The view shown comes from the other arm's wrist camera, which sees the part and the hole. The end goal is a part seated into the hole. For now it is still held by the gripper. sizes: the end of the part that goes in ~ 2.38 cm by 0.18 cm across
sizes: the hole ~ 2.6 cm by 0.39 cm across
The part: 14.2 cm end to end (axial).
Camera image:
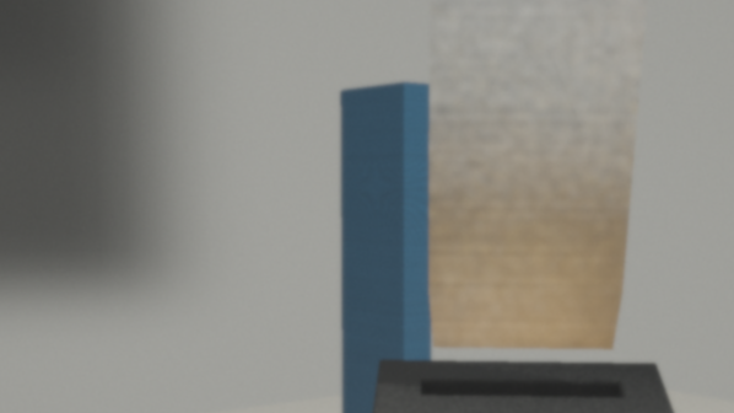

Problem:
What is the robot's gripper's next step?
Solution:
It's lined up and straight, so slide it straight in.
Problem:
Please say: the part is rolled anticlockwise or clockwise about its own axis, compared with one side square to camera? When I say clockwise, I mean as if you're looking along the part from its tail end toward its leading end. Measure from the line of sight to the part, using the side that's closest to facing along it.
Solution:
anticlockwise
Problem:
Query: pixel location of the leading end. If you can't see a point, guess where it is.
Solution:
(522, 346)
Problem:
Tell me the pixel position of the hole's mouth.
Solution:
(520, 387)
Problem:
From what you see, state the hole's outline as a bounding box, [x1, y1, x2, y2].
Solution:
[420, 379, 623, 396]
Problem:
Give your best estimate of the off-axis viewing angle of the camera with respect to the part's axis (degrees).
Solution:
63 degrees
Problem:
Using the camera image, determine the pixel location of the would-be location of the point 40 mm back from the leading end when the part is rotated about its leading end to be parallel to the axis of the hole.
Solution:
(536, 27)
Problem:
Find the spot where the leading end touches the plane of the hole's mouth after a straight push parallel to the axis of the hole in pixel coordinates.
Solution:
(520, 387)
